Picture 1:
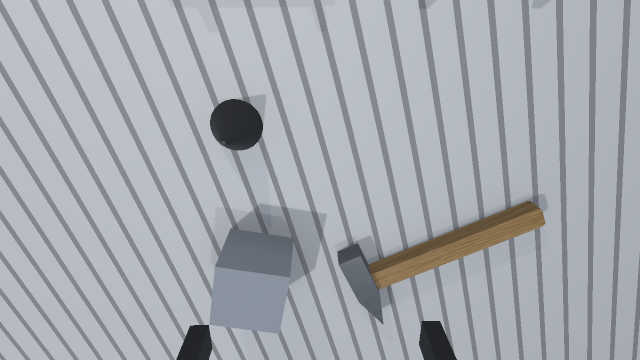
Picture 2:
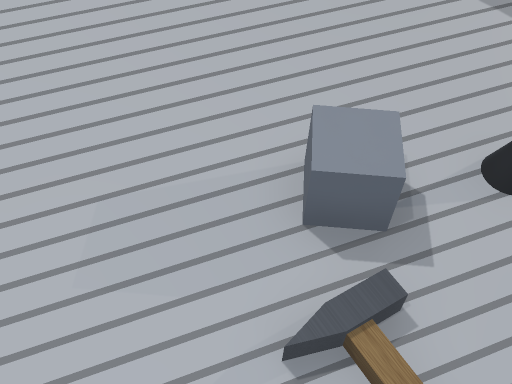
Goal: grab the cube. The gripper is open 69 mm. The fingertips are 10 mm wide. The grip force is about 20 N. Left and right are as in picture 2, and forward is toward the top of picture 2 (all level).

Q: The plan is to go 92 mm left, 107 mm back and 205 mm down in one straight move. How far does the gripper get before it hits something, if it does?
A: About 235 mm
